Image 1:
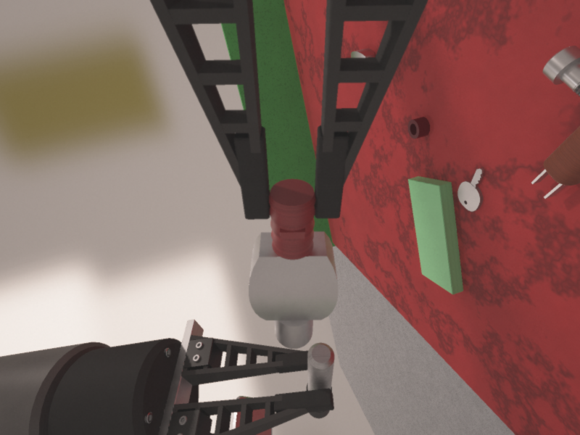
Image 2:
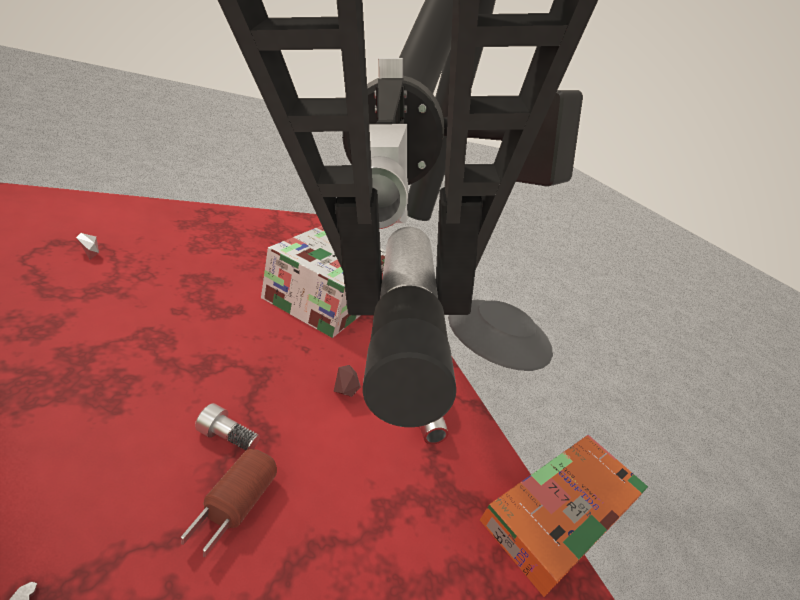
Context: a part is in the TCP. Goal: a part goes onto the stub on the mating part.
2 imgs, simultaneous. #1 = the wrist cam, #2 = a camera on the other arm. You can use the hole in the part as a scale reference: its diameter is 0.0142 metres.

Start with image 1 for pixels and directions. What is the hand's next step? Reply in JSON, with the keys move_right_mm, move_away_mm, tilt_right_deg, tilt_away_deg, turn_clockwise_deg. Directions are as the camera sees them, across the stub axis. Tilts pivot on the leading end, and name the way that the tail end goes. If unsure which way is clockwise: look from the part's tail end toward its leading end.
{"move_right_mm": 13.3, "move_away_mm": -9.0, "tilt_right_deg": -1, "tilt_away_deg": 0, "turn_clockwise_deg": 0}
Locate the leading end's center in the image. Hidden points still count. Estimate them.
(293,330)
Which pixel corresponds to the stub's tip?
(321,353)
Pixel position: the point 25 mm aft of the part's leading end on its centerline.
(293,302)
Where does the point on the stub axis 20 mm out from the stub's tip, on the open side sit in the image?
(322,332)
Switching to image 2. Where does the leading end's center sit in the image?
(376,198)
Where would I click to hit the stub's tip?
(408,245)
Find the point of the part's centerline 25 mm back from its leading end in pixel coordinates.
(380,182)
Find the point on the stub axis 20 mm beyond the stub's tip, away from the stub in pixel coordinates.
(408,225)
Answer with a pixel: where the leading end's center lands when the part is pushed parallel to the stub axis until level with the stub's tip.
(375,203)
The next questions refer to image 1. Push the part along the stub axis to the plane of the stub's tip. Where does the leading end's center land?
(294,335)
